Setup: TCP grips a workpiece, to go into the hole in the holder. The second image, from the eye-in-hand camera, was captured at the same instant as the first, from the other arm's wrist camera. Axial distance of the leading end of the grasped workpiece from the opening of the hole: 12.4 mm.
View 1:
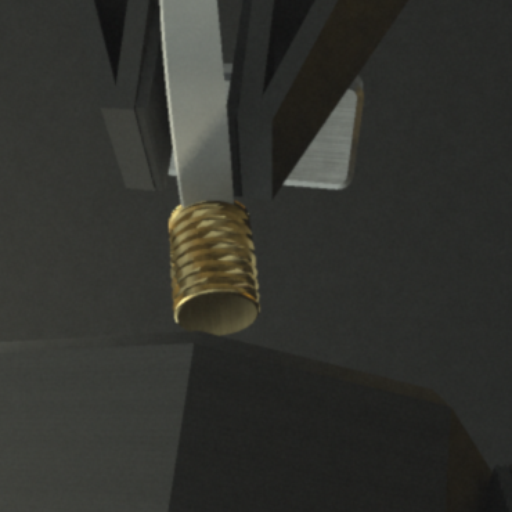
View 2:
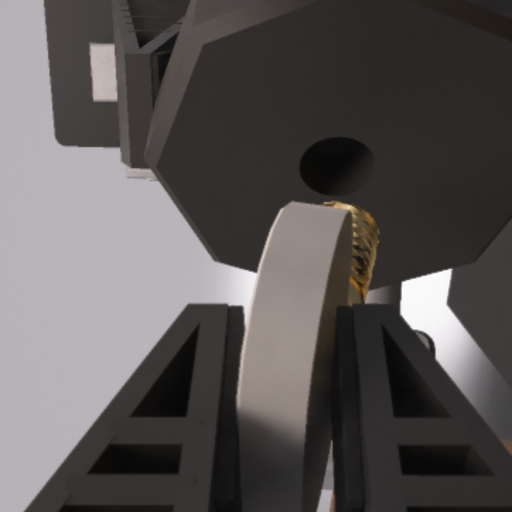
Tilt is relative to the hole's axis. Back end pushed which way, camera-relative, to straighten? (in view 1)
Toward the camera.
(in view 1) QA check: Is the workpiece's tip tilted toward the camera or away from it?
The tip is tilted 8° toward the camera.
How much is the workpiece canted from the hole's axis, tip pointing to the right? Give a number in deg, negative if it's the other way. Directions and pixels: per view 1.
11
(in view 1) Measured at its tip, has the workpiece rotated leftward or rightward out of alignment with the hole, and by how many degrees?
Rightward, 11°
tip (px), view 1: [217, 316]
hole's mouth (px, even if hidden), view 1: [202, 421]
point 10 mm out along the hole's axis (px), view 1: [214, 335]
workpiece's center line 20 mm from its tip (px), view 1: [205, 173]
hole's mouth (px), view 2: [337, 167]
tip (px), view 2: [340, 231]
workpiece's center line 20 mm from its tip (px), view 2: [309, 341]
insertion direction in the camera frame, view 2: [0.01, -0.71, 0.70]
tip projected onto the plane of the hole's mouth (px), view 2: [336, 167]
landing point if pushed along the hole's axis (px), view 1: [201, 421]
